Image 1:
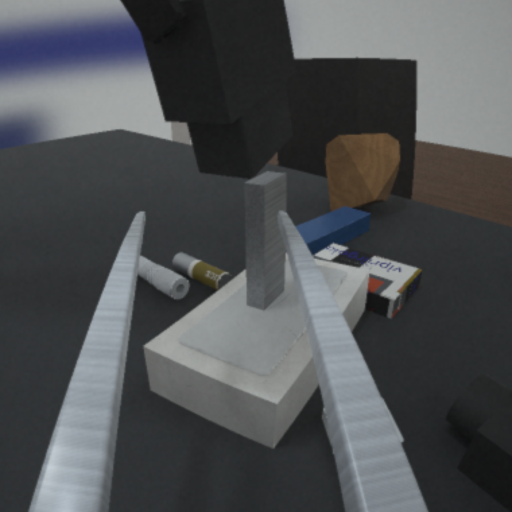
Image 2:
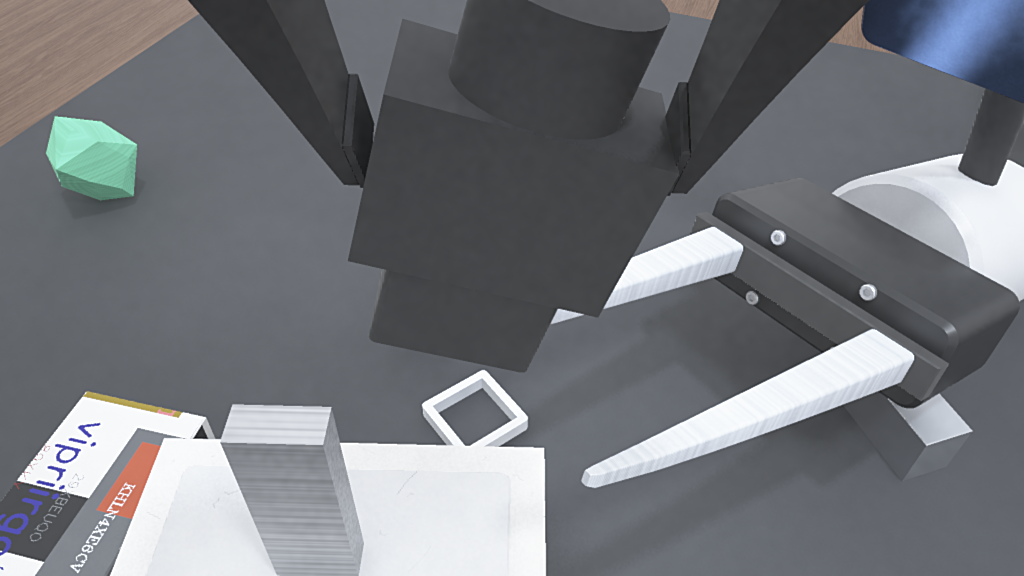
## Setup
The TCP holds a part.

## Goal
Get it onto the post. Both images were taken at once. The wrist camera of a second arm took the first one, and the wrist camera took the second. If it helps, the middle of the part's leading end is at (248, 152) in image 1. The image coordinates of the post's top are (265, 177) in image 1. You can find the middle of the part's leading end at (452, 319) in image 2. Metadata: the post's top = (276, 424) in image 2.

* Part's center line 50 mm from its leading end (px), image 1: (219, 17)
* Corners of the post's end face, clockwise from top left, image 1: (244, 182), (267, 171), (286, 173), (264, 185)
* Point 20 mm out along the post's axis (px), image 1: (265, 136)
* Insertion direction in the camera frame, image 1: [0.06, 0.96, 0.26]
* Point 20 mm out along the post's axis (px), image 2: (258, 368)
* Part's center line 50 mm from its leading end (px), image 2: (519, 139)
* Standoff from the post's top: 21.2 mm
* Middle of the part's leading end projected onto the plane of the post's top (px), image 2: (455, 379)
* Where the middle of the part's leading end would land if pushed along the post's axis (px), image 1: (249, 207)
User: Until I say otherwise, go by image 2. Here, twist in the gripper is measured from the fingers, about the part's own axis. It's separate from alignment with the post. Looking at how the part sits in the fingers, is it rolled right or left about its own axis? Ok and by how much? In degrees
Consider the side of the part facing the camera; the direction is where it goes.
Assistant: 0.0 deg
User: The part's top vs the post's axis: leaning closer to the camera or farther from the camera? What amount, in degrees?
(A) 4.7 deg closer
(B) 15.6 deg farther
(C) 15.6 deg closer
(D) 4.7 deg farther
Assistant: A
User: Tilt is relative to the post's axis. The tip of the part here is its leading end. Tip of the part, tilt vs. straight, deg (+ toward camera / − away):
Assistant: -4.7°
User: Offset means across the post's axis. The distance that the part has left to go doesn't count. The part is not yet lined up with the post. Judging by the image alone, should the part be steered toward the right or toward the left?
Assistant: Toward the left
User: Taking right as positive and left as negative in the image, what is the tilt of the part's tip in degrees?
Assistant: -15.2°
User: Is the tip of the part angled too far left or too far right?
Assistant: Too far left
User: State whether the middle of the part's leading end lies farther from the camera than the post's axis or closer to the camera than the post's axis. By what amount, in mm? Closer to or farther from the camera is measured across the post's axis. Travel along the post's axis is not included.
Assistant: Farther, 2.2 mm
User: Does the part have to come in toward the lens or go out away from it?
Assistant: in
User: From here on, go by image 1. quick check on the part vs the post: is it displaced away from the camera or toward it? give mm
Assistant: toward the camera, 41.7 mm
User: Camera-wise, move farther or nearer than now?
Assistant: Farther
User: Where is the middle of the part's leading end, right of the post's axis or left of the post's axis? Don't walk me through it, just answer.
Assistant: Left
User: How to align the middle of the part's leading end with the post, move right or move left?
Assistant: Right
